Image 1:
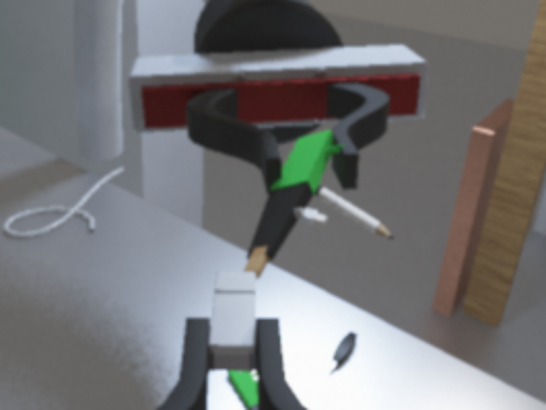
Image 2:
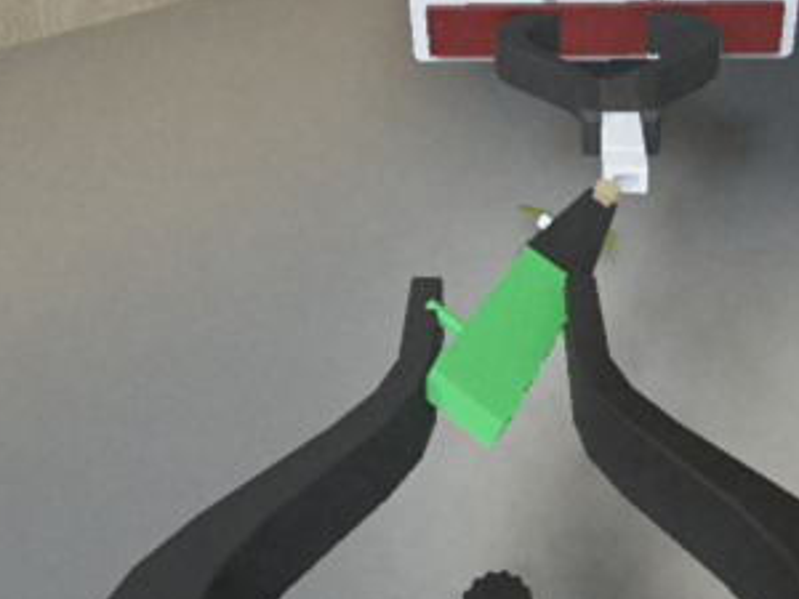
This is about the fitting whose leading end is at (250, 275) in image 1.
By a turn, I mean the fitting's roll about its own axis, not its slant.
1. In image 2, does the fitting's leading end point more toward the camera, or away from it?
Away
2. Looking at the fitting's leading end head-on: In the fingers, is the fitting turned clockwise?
No
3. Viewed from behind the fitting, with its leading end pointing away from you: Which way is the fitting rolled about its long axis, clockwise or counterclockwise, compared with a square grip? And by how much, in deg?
27° clockwise
